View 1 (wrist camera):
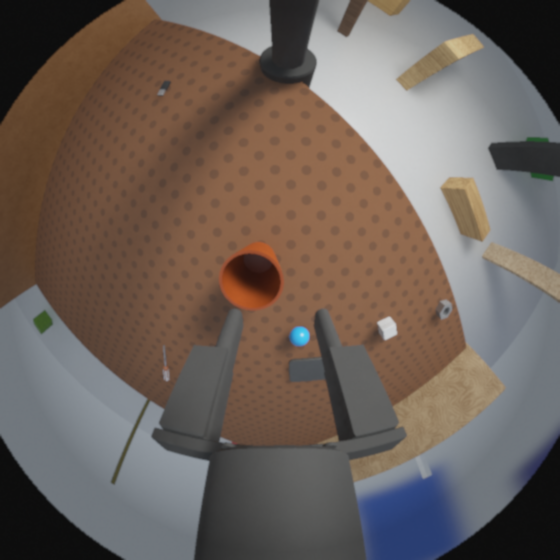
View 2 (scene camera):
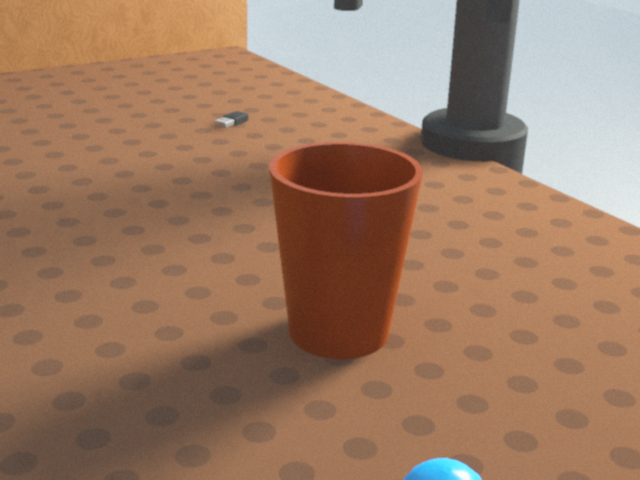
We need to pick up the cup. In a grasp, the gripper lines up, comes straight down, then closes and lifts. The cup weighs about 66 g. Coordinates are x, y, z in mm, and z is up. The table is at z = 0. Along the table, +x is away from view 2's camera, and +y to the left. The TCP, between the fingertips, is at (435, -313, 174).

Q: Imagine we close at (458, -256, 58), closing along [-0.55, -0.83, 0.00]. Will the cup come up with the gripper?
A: Yes
